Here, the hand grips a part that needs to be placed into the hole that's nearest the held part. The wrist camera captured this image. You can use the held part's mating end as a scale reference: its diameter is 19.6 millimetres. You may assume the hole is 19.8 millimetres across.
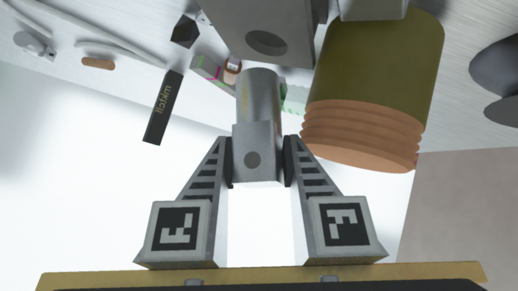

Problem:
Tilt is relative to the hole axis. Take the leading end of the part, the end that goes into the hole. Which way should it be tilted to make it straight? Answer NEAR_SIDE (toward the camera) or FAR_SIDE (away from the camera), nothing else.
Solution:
NEAR_SIDE
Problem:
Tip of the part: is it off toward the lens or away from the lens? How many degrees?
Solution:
Away from the lens, 10°
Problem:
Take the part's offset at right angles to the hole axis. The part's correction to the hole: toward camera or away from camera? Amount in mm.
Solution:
Toward camera, 4.7 mm.
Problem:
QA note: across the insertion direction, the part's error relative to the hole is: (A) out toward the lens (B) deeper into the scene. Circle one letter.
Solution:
B
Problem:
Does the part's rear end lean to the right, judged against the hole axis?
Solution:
Yes
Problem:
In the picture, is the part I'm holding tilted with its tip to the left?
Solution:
Yes
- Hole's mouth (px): (266, 44)
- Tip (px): (257, 78)
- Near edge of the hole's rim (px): (269, 32)
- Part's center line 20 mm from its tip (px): (258, 120)
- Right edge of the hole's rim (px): (287, 51)
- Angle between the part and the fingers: 19°
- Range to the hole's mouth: 12.1 cm
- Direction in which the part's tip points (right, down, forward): [-0.03, -0.97, 0.26]
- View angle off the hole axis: 62°
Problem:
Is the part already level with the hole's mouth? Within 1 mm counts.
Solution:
No
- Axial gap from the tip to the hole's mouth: 14.3 mm
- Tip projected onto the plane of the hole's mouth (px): (266, 49)
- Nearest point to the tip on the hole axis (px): (257, 74)
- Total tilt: 19°
